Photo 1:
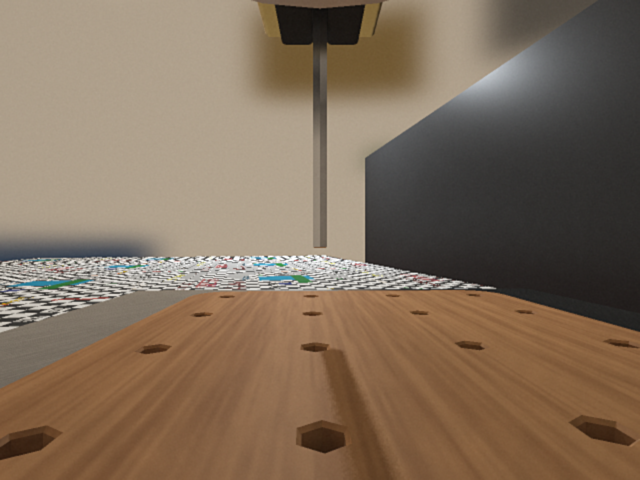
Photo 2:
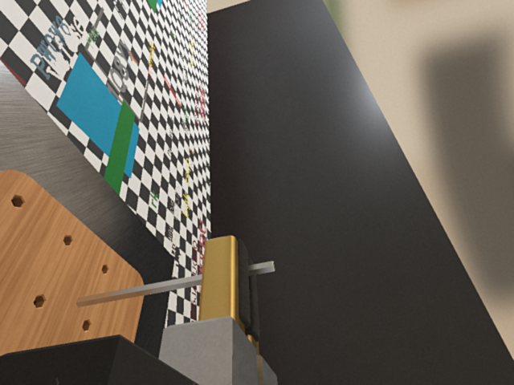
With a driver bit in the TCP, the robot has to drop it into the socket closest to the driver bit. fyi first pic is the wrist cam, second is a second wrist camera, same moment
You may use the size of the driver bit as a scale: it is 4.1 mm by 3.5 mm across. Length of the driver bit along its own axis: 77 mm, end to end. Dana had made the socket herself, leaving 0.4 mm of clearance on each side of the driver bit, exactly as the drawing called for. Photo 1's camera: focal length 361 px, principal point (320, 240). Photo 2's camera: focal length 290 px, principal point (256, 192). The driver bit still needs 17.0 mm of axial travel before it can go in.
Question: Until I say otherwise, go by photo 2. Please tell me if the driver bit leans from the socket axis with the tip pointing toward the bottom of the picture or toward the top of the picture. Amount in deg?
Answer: 0°
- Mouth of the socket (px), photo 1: (312, 313)
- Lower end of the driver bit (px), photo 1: (319, 247)
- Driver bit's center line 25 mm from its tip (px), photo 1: (319, 147)
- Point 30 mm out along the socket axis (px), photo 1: (312, 196)
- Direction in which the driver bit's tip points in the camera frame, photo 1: [0.00, 1.00, 0.00]
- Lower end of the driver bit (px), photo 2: (79, 302)
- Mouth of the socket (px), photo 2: (40, 301)
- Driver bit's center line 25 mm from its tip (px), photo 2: (139, 291)
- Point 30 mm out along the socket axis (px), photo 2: (109, 288)
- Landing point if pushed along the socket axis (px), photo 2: (40, 309)
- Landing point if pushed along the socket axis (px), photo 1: (319, 315)
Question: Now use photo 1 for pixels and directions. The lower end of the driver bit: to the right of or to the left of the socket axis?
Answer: Right
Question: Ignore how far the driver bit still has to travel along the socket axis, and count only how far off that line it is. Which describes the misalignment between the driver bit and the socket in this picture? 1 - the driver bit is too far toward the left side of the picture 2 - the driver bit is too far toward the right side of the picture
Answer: 2
